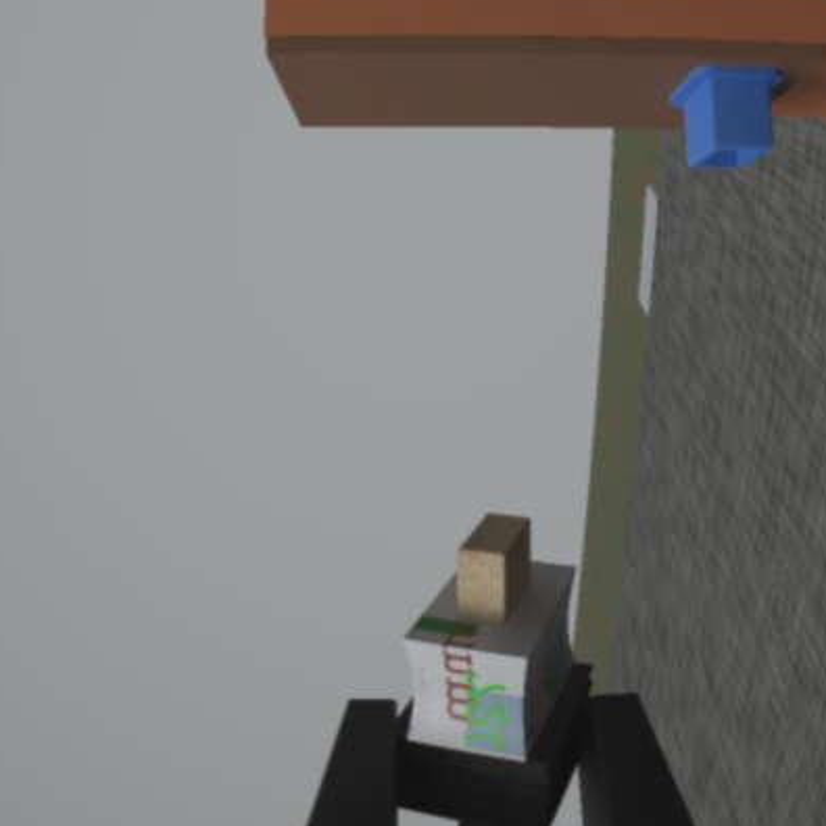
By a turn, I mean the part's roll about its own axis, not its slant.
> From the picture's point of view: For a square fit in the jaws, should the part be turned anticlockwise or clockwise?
anticlockwise
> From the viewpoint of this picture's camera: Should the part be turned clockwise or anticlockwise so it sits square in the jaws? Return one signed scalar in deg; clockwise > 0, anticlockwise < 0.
-21
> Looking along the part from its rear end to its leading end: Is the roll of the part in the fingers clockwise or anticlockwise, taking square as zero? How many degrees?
anticlockwise, 21°
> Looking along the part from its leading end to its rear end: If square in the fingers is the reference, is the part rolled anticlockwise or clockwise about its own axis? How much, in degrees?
clockwise, 21°
